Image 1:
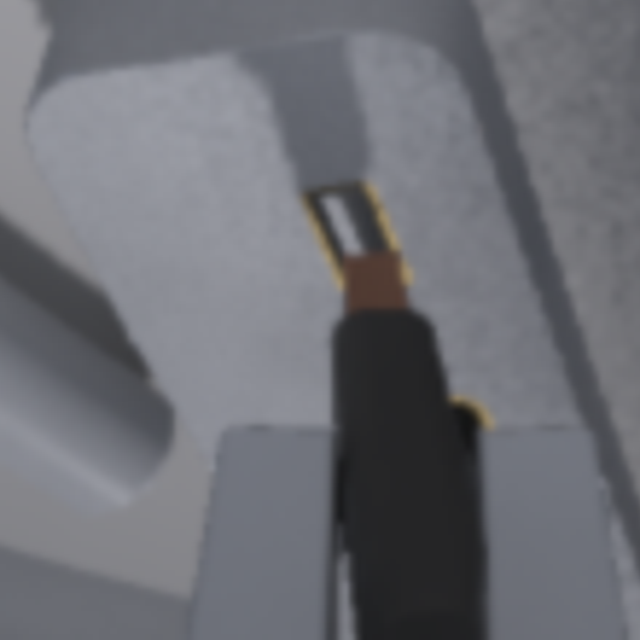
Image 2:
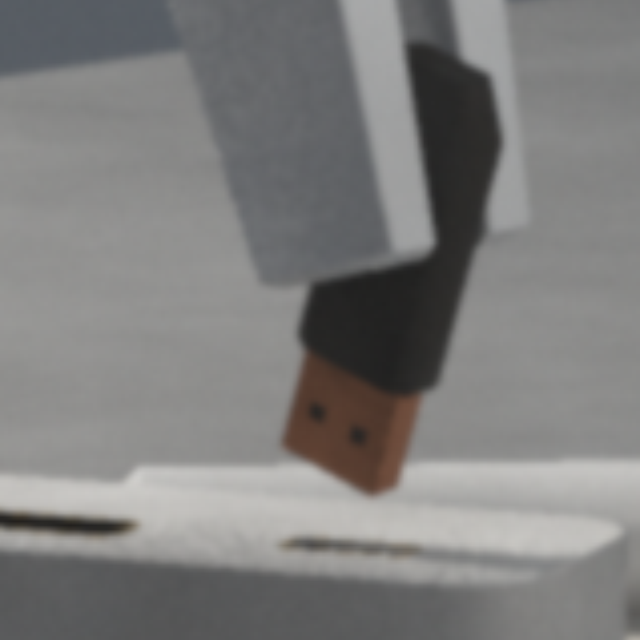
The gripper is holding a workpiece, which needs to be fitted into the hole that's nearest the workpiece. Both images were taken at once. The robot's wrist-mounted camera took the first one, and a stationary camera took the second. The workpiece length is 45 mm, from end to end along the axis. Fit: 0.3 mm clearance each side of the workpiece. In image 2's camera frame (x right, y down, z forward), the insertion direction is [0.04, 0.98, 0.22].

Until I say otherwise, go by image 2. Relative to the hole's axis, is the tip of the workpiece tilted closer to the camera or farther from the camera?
Farther
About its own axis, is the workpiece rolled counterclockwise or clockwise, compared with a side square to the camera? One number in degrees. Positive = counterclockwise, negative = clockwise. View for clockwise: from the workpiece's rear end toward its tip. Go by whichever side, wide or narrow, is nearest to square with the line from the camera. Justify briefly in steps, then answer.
Across its tip, its midline runs from [292, 442] to [385, 494]
Square to the camera, that would run from [279, 453] to [397, 482]
So it's rolled about 32° clockwise
Final answer: -32
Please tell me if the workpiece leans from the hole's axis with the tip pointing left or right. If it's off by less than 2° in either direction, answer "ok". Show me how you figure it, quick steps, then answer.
Tip at [338, 468]
30 mm back along its center line: [408, 202]
If it were straight, that would be at [339, 171]
The difference has a component of 68.8 px right
At about 10.32 px/mm, that's 68.8 / 10.32 = 6.7 mm
Its rear end leans asin(6.7 / 30) = 13° that way, so its tip points left
Final answer: Left
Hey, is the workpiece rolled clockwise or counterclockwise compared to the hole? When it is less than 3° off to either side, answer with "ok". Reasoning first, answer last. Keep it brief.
Across its tip, its midline runs from [292, 442] to [385, 494]
Matched to the hole, that would run from [284, 446] to [392, 490]
So it's rolled about 15° clockwise
Final answer: Clockwise
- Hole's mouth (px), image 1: [356, 240]
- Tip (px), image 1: [372, 314]
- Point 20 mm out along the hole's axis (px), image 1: [350, 422]
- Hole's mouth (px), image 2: [350, 546]
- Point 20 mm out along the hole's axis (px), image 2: [350, 351]
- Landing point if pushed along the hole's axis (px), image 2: [338, 548]
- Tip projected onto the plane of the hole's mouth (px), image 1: [374, 243]
